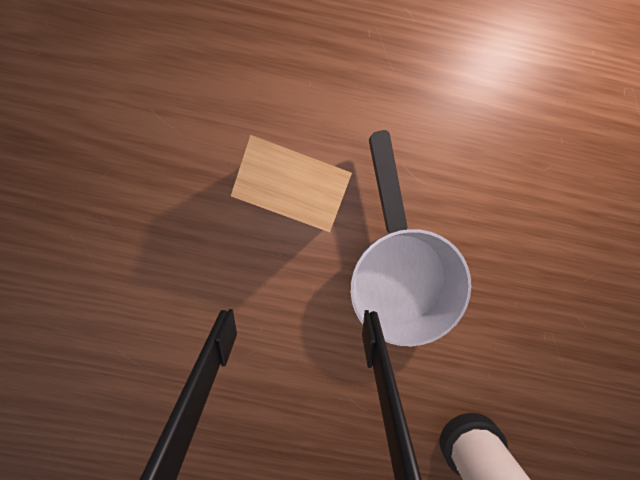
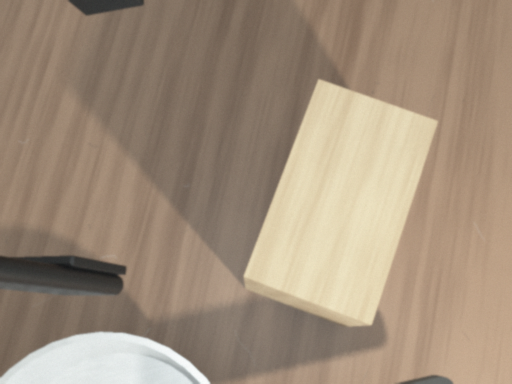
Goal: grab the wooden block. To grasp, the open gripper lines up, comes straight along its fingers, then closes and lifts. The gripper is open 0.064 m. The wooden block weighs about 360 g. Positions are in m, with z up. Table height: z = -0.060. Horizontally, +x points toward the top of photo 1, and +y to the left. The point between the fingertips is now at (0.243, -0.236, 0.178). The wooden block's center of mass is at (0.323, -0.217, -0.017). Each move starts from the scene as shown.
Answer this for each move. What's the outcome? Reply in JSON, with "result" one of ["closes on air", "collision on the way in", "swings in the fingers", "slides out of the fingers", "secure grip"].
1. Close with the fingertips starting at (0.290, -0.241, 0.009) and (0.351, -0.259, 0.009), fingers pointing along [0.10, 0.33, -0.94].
{"result": "collision on the way in"}
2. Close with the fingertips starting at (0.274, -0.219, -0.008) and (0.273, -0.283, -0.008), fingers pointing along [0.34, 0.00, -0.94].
{"result": "slides out of the fingers"}
